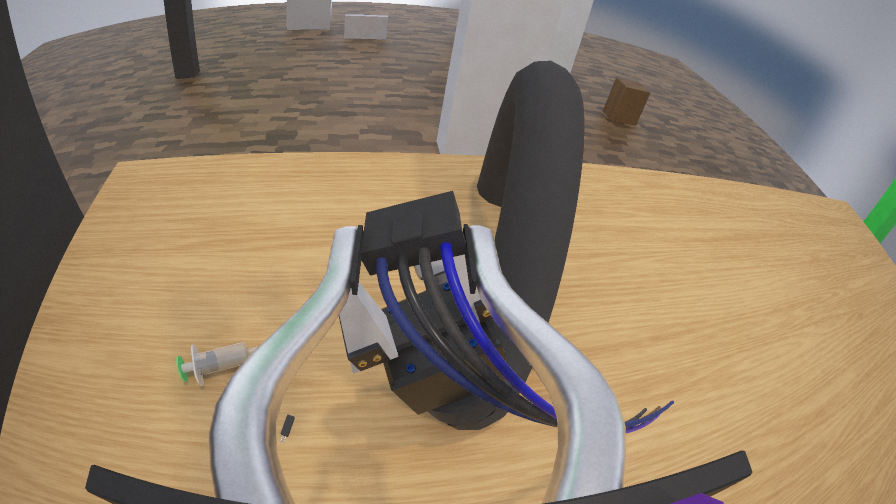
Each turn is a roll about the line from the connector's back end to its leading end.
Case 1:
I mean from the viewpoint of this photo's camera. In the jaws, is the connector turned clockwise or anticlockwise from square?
Anticlockwise

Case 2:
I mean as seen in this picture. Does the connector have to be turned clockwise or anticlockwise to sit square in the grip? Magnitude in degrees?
17° clockwise

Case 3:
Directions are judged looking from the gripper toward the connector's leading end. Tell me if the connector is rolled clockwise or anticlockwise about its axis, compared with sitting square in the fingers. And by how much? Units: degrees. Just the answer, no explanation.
17° anticlockwise
